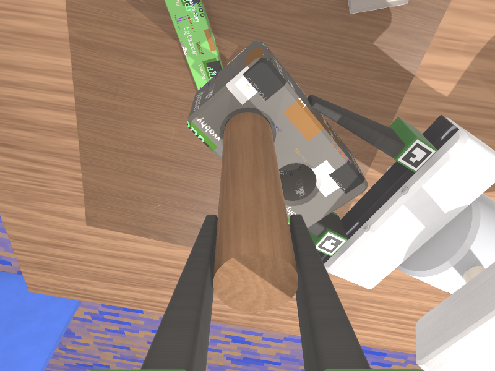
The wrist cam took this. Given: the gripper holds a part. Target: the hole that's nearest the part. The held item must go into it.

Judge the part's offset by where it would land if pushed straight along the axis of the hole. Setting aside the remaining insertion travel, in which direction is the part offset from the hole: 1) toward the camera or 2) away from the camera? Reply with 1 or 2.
1
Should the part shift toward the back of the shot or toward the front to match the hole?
Toward the back
